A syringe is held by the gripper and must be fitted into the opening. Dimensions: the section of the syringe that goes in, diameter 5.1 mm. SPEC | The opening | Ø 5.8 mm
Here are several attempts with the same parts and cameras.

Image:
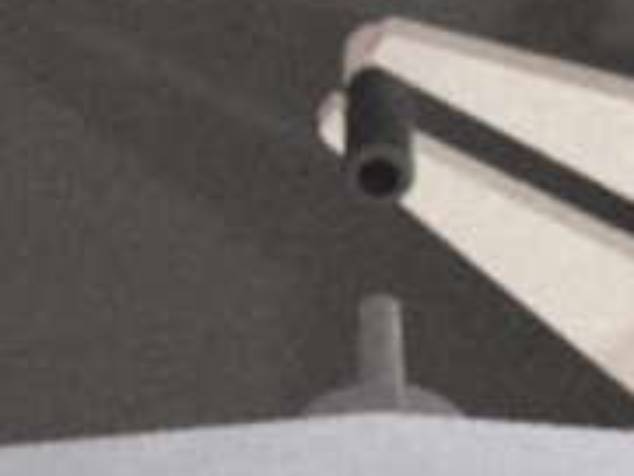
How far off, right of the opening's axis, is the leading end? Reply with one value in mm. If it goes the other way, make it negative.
0.0
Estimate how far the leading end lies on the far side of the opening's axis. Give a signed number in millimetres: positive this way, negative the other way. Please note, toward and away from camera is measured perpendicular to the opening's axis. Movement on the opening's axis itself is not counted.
0.0
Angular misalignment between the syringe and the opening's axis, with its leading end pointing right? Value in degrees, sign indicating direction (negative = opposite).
0
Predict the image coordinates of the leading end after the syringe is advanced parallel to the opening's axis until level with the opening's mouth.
[378, 178]

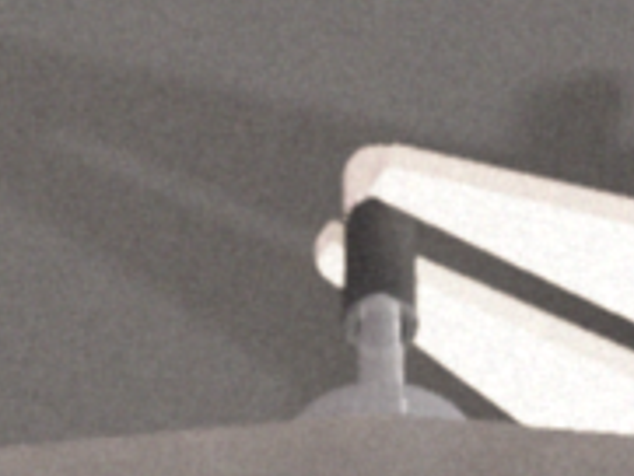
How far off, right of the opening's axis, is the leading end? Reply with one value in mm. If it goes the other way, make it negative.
-0.1
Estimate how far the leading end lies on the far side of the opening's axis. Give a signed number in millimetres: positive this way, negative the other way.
-5.7
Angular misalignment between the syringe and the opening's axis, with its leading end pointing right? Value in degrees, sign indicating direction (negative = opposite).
0
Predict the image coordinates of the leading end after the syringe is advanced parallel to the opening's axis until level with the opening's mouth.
[379, 289]
